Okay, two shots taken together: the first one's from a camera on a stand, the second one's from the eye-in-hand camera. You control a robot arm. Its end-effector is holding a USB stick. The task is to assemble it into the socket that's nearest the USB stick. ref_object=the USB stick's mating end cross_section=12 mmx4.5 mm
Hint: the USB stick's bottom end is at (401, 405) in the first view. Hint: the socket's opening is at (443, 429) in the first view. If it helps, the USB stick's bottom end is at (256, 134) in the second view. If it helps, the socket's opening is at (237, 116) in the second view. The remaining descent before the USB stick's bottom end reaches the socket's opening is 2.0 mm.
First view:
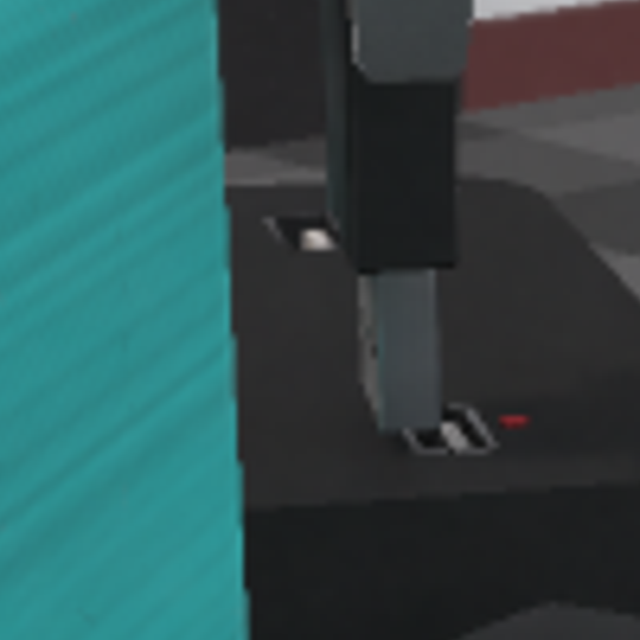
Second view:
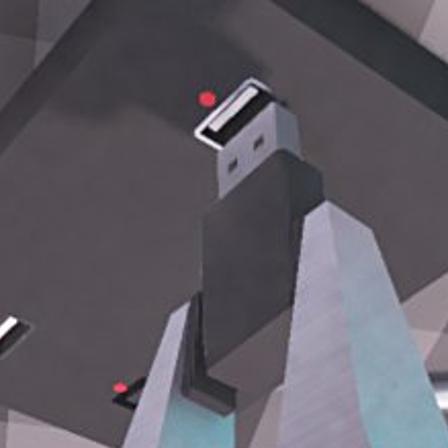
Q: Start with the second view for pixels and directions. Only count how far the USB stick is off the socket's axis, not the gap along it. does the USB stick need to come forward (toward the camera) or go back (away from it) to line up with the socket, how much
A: forward, 1.5 mm
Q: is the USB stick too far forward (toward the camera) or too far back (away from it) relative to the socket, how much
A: too far back, 1.5 mm
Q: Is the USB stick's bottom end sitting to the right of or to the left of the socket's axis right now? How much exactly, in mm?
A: 2.7 mm right
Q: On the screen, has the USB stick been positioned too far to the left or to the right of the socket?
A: It has been positioned too far to the right.
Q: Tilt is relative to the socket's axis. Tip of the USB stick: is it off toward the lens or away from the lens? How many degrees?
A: Away from the lens, 3°
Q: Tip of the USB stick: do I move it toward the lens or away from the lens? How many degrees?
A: Toward the lens, 3°
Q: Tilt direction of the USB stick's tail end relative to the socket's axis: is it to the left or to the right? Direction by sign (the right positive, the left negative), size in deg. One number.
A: 4
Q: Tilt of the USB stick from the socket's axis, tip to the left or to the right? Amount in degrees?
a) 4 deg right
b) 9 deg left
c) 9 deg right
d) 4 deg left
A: d
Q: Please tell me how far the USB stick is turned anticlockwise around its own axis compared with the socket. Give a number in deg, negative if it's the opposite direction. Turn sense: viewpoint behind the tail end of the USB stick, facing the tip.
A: -3
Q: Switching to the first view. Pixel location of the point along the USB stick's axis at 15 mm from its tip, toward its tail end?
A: (392, 196)
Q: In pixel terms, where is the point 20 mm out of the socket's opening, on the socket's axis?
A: (434, 144)
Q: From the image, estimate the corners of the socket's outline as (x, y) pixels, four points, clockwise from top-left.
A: (397, 411), (461, 406), (490, 448), (425, 452)
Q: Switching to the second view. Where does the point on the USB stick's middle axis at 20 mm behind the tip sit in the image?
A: (263, 238)
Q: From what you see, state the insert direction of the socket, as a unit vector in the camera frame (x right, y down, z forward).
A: [0.01, -0.76, 0.64]
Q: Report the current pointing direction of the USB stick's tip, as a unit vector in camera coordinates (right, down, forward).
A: [-0.05, -0.73, 0.68]
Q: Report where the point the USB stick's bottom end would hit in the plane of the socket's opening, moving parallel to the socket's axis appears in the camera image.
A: (256, 124)
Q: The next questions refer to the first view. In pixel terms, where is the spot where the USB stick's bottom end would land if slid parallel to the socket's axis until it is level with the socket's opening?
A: (402, 433)
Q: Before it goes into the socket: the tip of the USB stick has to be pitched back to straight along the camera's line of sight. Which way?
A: Toward the lens
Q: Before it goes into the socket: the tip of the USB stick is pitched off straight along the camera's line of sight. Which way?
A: Away from the lens
